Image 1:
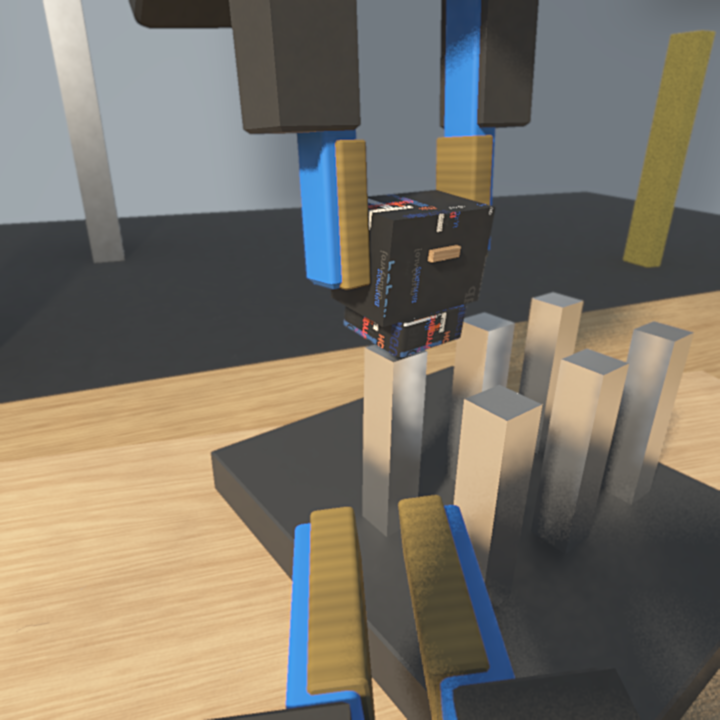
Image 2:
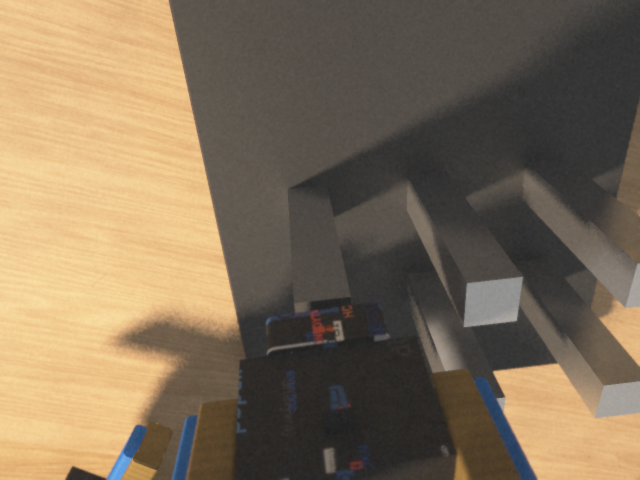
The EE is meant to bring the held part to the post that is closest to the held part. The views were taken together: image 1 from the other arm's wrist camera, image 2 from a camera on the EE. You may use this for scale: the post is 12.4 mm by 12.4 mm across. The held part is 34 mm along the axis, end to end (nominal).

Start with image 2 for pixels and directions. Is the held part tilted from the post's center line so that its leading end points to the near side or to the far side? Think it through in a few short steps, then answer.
If it were straight, the held part would be seen about 42° from end-on
It's seen about 48° from end-on
Its rear end leans 48 - 42 = 6° to the far side, so its leading end points to the near side
Final answer: Near side
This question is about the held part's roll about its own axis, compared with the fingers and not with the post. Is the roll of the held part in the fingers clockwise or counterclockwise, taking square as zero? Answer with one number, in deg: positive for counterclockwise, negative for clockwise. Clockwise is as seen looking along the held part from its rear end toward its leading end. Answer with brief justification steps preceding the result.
Across its leading end, its midline runs from [274, 355] to [382, 340]
Square in the fingers, that would run from [274, 355] to [382, 340]
So it's rolled about 0°
Final answer: 0
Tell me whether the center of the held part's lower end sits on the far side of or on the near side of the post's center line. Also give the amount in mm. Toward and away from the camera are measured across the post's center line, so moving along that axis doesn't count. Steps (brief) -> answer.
Image 2: leading end at [328, 347], post at [324, 322]
Image 1: leading end at [401, 331], post at [395, 349]
Let g be the gap along the axis, d the offset away from image 2's camera, and s the offset to the right in image 2
s ≈ 0.0 mm
In image 2 it looks 5.5 mm out along the axis: 0.63 g + 0.77 d = 5.5
In image 1 it looks 5.1 mm out along the axis: 0.92 g - 0.29 d + 0.27 s = 5.1
Solving: g = 6.2 mm, d = 2.1 mm
Final answer: Far side, 2.1 mm
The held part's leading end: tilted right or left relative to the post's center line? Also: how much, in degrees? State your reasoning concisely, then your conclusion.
Leading end at [328, 347]
20 mm back along its center line: [339, 428]
If it were straight, that would be at [338, 422]
The difference has a component of 0.7 px right
At about 5.45 px/mm, that's 0.7 / 5.45 = 0.1 mm
Its rear end leans asin(0.1 / 20) = 0° that way
Final answer: 0 degrees
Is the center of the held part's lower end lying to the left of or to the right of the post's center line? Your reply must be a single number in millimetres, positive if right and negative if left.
0.0
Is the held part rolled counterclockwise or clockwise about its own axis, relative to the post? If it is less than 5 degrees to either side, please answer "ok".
ok
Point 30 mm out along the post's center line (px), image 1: [400, 241]
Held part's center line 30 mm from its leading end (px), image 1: [415, 220]
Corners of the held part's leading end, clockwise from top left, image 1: [341, 324], [404, 307], [463, 338], [398, 359]
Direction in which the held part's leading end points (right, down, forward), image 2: [-0.09, -0.59, 0.80]
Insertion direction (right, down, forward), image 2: [-0.08, -0.52, 0.85]
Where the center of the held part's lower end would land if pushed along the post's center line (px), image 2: [325, 329]
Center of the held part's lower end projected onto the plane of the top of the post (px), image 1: [401, 351]
